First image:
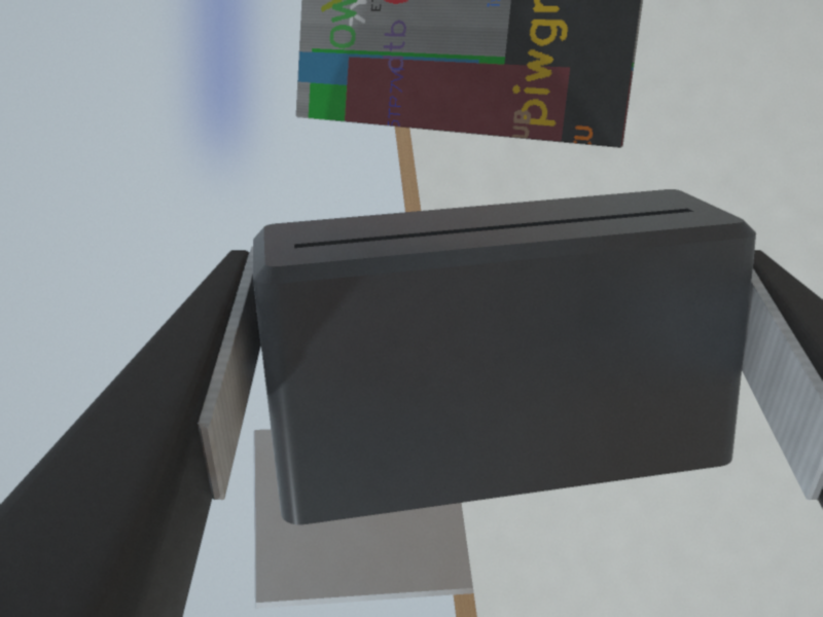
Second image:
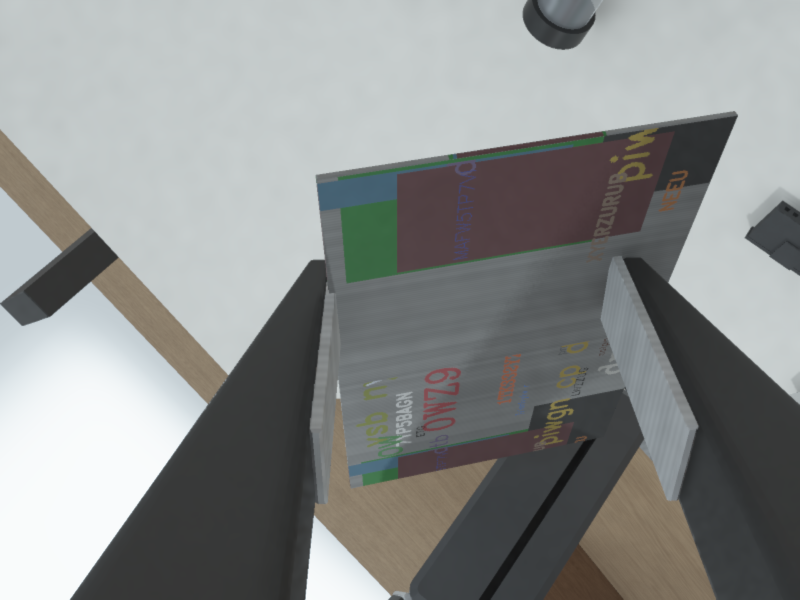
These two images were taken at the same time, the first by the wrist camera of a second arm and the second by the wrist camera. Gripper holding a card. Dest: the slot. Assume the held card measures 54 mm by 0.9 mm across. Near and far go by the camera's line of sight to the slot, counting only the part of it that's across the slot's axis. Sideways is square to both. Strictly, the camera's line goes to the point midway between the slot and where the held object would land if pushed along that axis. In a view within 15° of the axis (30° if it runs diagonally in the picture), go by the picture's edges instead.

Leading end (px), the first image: (442, 131)
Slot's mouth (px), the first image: (499, 227)
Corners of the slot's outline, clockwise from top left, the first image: (296, 243), (685, 208), (691, 211), (297, 248)
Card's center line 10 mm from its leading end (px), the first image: (448, 60)
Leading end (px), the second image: (479, 460)
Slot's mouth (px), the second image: (548, 503)
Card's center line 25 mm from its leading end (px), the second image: (490, 398)
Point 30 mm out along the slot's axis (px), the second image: (575, 466)
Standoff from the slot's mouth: 10.7 mm
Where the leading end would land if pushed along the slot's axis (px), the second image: (474, 474)
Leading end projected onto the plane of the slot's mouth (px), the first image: (444, 202)

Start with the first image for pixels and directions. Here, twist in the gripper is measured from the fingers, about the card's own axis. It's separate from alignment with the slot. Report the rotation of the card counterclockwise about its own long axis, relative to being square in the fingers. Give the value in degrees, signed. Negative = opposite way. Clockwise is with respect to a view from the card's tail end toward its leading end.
+12

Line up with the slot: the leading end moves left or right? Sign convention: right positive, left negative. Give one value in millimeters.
+7.7

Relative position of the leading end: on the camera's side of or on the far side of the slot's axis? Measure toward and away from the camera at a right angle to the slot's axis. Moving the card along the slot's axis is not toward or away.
Far side

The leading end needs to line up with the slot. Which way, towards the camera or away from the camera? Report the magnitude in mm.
14.8 mm towards

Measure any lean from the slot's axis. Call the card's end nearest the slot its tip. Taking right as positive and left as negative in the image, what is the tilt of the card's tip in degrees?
-7°

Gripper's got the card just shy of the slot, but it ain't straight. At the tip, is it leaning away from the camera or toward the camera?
Toward

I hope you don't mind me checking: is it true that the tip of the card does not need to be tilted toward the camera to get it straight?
Yes

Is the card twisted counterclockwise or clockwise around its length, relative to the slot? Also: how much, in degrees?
41 deg clockwise

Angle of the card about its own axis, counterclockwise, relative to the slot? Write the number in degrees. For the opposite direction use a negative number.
-41

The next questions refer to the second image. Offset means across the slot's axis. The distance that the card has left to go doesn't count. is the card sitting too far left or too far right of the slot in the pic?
too far left
